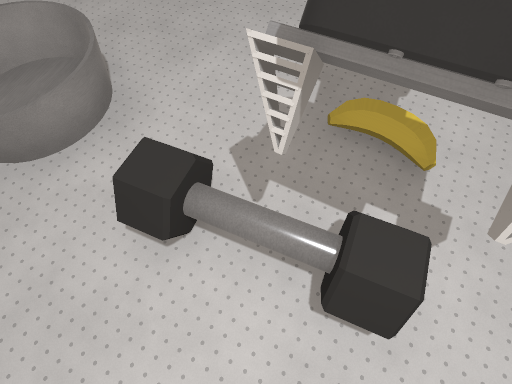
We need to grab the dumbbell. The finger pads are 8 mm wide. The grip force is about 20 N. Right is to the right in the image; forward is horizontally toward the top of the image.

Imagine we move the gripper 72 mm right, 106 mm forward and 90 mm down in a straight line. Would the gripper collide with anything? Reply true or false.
true
